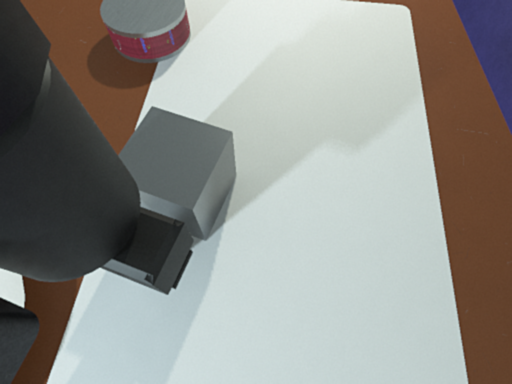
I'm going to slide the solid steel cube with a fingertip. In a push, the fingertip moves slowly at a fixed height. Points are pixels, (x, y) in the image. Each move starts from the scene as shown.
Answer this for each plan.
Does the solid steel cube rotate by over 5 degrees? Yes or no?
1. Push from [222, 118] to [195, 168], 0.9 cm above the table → No
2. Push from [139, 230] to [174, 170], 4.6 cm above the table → No
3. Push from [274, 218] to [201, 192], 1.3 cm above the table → No
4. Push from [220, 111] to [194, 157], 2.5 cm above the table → No
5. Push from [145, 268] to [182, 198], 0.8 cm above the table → No
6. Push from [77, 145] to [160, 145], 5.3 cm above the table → Yes
